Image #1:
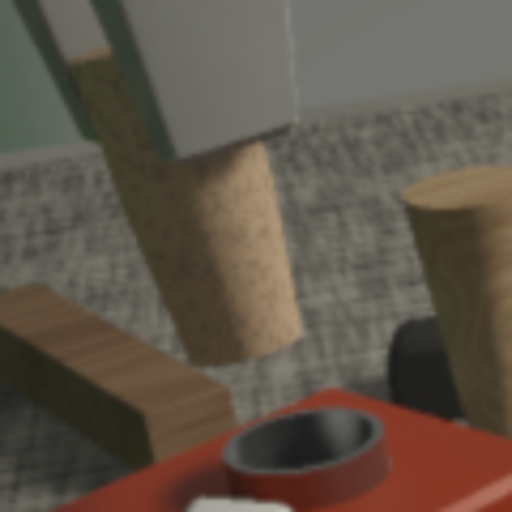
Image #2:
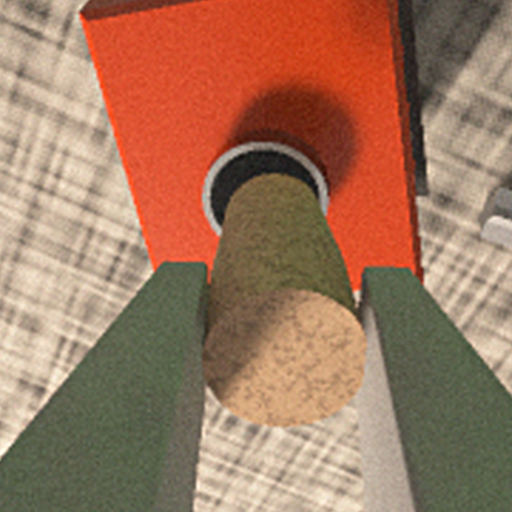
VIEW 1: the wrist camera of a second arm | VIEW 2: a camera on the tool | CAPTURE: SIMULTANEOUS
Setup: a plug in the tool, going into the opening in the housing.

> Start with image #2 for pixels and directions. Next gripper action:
Tilt the plug's tail end 6.5° left and 3.8° farther from the camera, pivoting on its tip. Shift the plug 2.0 mm left and 4.8 mm farther from the camera. Then guide it straight in.
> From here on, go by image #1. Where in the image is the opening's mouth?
[303, 439]
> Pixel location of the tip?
[245, 346]
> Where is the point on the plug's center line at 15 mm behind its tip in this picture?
[213, 241]
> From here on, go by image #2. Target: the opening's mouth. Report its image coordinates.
[264, 201]
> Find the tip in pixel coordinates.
[273, 218]
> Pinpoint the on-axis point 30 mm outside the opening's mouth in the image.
[246, 289]
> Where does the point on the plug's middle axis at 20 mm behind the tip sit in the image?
[278, 277]
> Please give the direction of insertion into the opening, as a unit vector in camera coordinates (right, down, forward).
[0.13, -0.58, 0.81]
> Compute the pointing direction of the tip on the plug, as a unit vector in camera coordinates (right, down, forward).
[0.01, -0.54, 0.84]
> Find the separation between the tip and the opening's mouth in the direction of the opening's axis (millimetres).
14.9
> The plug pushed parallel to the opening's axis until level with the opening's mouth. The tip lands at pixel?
[280, 179]
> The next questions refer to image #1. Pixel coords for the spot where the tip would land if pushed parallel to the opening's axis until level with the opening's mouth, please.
[266, 444]
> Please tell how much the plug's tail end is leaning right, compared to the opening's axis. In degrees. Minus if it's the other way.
-5.2
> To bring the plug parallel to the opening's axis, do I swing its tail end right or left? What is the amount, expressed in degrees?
5.2° right
